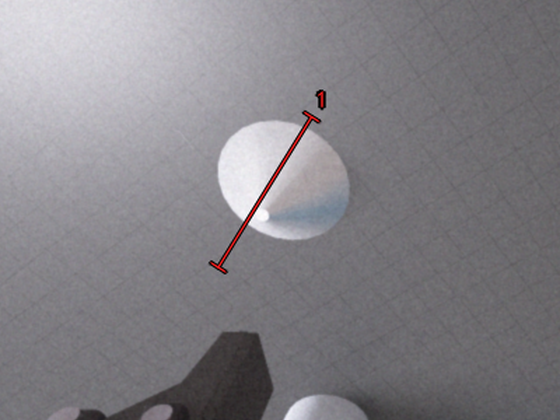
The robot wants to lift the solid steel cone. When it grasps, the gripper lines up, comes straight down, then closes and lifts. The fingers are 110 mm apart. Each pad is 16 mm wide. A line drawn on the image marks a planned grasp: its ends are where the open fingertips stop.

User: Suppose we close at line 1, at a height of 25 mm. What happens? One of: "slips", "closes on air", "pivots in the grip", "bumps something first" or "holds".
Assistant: slips
